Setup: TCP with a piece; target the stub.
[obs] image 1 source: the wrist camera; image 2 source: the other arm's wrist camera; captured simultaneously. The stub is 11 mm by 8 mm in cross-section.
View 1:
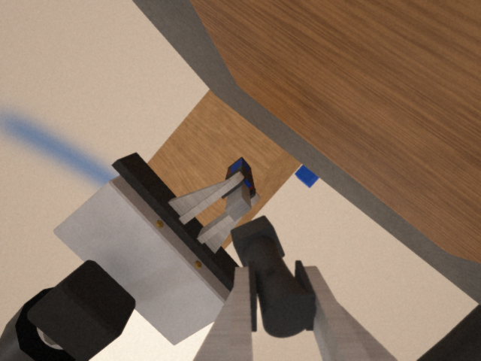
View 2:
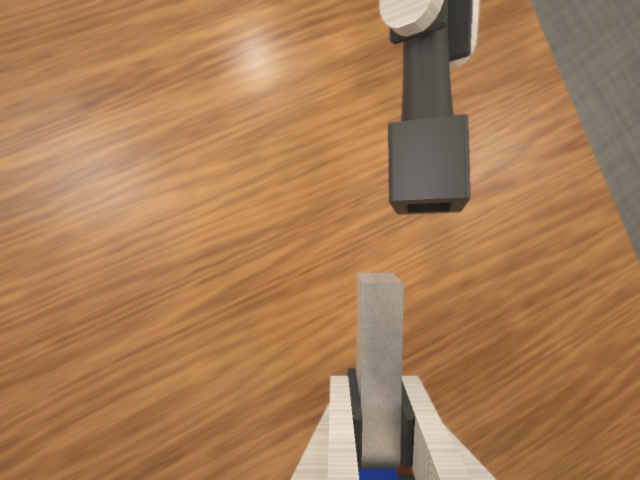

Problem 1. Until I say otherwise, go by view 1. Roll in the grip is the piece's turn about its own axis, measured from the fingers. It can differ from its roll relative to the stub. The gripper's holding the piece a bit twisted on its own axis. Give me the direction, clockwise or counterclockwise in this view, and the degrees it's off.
Counterclockwise, 22°
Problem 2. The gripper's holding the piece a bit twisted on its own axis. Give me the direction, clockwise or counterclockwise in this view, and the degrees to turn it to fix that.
Clockwise, 22°
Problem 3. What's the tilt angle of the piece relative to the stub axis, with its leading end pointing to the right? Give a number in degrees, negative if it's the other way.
-7
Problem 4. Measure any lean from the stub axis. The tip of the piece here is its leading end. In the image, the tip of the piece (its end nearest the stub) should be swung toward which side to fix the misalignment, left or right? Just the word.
right
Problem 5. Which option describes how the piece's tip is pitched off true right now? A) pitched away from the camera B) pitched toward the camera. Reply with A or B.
A
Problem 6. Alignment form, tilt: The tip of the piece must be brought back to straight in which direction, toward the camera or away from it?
The tip must be brought back 5° toward the camera.
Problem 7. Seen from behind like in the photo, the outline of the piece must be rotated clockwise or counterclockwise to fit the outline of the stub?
counterclockwise
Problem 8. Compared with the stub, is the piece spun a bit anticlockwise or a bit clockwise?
clockwise
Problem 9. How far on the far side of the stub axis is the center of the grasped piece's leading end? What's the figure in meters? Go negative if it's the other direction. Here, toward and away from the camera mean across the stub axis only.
+0.0079
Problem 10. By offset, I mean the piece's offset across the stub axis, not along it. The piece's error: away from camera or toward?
Away from the camera.
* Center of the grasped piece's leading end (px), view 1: (253, 236)
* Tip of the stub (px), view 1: (238, 209)
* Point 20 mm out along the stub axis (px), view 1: (237, 225)
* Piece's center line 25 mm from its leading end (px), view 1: (264, 260)
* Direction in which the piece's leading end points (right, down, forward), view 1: [-0.13, -0.14, 0.98]
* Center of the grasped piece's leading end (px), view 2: (428, 207)
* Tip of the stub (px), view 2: (378, 277)
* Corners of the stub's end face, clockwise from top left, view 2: (357, 272), (392, 272), (403, 283), (362, 283)
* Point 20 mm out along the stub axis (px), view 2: (379, 181)
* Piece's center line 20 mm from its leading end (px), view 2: (426, 114)
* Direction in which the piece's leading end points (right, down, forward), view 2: [0.00, 1.00, -0.06]
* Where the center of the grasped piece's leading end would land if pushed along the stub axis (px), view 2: (426, 276)
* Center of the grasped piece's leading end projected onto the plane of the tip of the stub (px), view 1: (252, 223)
